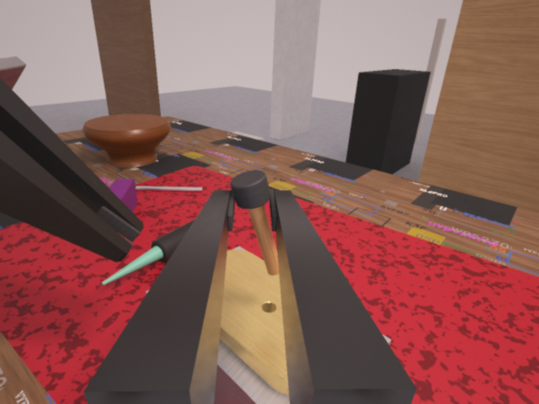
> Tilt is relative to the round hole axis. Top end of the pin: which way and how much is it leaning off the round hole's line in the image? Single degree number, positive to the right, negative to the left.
-16°
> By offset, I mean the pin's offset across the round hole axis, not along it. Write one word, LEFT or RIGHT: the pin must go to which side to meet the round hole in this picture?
LEFT
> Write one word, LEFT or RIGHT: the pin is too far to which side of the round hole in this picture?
RIGHT
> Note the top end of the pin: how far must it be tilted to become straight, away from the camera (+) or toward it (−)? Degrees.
4°
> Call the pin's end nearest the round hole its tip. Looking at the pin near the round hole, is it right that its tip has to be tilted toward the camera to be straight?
Yes
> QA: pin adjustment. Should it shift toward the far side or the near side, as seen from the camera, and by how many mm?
Far side, 1.9 mm
